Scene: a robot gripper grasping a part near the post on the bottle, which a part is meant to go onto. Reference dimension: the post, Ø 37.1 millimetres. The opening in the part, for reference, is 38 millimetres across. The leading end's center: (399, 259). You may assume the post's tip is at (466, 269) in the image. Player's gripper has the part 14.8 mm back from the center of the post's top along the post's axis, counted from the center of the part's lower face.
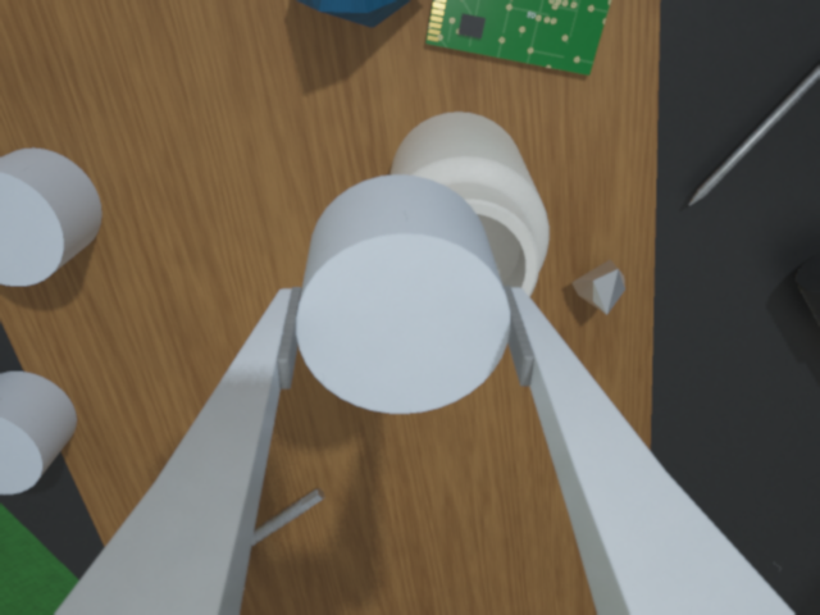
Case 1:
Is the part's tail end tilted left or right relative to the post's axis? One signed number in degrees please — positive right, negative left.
4.2
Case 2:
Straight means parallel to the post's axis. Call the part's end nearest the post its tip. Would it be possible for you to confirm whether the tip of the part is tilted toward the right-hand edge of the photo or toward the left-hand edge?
It is tilted toward the left-hand edge.
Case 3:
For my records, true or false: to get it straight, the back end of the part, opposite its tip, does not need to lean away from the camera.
True
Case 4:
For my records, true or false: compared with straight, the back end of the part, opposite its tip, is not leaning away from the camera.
False
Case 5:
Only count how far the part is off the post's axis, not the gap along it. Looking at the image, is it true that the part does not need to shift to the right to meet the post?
No
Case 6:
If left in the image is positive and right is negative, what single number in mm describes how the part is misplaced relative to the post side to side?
+16.3 mm
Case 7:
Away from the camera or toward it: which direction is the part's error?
Toward the camera.
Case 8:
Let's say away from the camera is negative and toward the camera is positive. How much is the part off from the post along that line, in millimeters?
+9.1 mm
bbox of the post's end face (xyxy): [397, 203, 536, 330]
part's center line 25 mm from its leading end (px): (403, 317)
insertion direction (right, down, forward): [0.03, -0.45, 0.89]
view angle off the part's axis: 27.4°
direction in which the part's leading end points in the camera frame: [-0.04, -0.52, 0.85]
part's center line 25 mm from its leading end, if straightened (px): (393, 308)
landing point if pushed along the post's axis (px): (402, 236)
